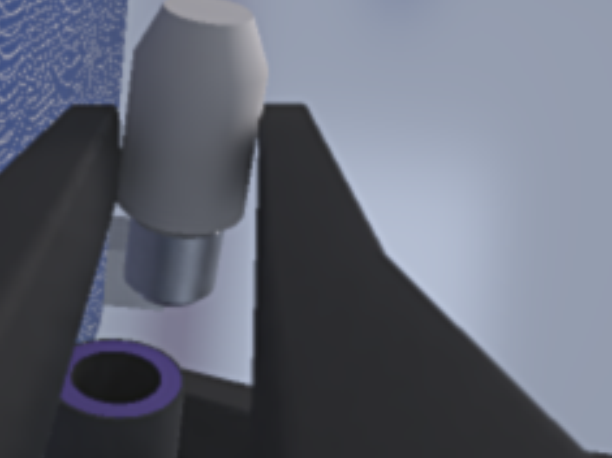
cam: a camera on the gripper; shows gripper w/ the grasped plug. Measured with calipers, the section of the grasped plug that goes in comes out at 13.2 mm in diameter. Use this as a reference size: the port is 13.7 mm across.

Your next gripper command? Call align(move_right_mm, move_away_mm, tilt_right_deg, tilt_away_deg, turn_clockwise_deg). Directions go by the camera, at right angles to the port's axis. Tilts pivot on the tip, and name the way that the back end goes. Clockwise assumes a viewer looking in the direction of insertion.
align(-6.3, 1.2, -2, 0, 0)

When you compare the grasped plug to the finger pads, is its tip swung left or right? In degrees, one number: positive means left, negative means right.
9

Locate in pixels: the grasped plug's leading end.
(167, 290)

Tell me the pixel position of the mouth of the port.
(116, 376)

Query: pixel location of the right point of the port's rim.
(161, 380)

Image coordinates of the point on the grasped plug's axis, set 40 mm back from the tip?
(206, 23)

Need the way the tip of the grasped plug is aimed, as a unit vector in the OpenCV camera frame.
[-0.15, 0.90, 0.41]

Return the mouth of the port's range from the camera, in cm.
17.8 cm

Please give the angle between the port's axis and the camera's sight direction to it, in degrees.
55°

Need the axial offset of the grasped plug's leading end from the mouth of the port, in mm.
16.5 mm

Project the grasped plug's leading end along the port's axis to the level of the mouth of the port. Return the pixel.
(157, 385)
